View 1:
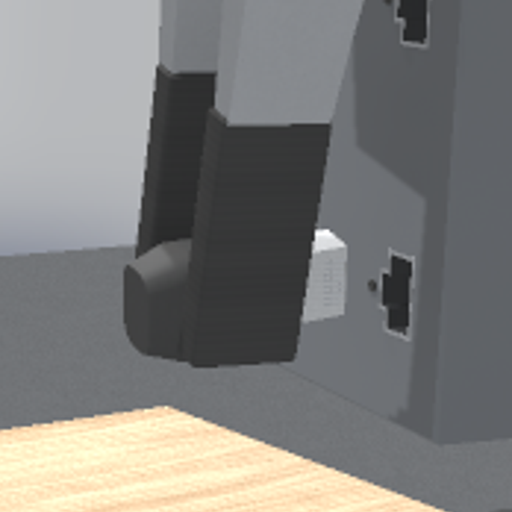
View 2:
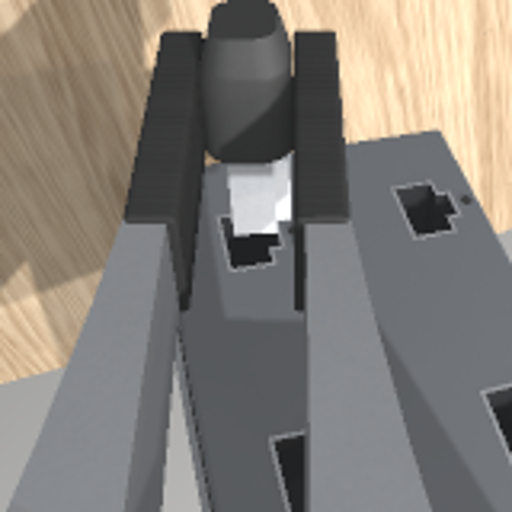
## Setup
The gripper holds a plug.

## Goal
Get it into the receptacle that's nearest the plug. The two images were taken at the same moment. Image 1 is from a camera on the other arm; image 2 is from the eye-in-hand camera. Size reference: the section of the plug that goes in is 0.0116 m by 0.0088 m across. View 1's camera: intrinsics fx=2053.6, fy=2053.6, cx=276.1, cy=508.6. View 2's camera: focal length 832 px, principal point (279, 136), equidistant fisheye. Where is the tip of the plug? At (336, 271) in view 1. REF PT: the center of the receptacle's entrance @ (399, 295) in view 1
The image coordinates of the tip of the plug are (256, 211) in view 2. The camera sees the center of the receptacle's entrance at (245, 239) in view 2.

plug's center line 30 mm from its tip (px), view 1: (159, 305)
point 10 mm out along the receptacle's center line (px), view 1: (343, 298)
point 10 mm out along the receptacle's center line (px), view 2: (243, 198)
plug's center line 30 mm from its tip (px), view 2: (244, 43)
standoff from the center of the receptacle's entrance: 11 mm
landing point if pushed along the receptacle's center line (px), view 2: (258, 255)
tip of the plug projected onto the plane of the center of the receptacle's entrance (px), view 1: (396, 268)

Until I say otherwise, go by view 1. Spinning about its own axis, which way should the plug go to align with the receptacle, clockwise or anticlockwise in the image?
It should go anticlockwise.

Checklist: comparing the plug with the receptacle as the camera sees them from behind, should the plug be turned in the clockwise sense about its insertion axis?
No

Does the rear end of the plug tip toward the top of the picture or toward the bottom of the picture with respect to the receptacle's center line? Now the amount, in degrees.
down, 7 degrees

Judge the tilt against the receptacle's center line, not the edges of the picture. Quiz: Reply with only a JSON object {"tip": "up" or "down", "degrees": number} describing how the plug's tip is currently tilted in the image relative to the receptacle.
{"tip": "up", "degrees": 7}

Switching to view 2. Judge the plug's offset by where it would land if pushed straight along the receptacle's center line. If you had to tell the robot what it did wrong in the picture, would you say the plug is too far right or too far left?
I'd say it's too far right.

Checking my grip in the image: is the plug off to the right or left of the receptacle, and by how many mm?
Right, 2 mm

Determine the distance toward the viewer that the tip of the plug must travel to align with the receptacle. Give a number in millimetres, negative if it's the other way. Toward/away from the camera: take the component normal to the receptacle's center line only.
-4

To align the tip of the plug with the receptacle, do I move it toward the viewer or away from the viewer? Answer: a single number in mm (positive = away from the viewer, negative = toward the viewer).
4
